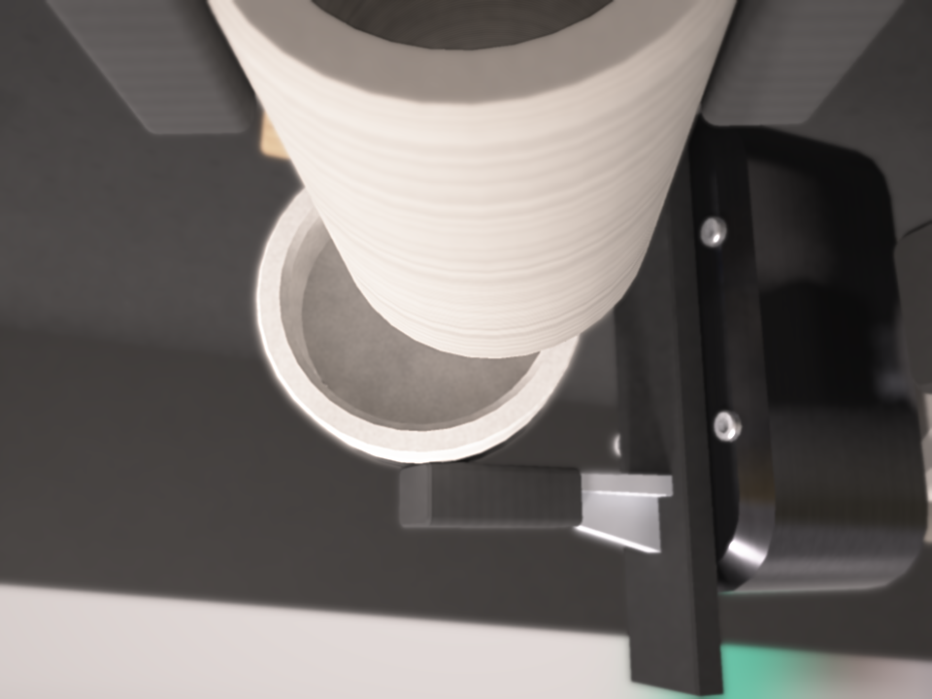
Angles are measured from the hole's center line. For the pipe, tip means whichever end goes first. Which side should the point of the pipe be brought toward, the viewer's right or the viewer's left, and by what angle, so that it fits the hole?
The viewer's left, 3°
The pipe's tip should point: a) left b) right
a
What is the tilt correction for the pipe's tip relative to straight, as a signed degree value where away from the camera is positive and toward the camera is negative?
+4°
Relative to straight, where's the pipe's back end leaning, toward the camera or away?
It's leaning away from the camera.
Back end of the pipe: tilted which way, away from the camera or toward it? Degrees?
Away from the camera, 4°
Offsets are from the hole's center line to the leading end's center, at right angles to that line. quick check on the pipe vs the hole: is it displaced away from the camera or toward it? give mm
away from the camera, 3.8 mm
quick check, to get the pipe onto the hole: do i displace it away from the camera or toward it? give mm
toward the camera, 3.8 mm
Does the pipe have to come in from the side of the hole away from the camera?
Yes
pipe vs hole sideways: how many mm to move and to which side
10.1 mm, left
